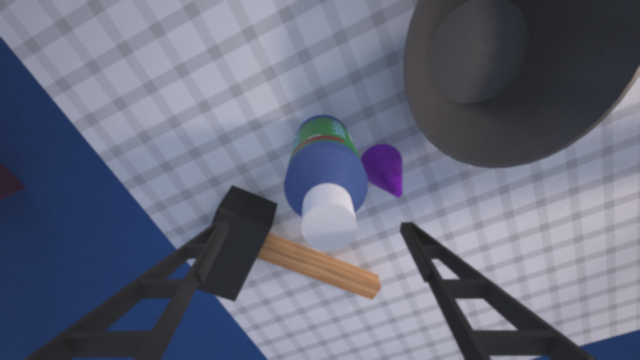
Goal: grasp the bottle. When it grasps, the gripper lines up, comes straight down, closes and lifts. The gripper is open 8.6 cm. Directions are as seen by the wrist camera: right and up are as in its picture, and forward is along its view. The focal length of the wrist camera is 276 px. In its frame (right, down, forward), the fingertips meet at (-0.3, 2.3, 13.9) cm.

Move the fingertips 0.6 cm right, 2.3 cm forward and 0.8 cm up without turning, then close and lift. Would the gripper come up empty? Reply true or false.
false

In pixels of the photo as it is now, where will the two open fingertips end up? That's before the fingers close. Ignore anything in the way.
(253, 205) and (399, 206)

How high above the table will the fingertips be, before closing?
12.8 cm

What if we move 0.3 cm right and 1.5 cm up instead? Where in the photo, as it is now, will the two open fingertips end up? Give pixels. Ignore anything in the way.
(233, 195) and (405, 196)

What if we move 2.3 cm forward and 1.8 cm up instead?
(241, 187) and (388, 188)

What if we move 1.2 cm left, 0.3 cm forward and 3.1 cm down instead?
(206, 286) and (374, 286)

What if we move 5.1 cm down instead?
(228, 327) and (399, 327)
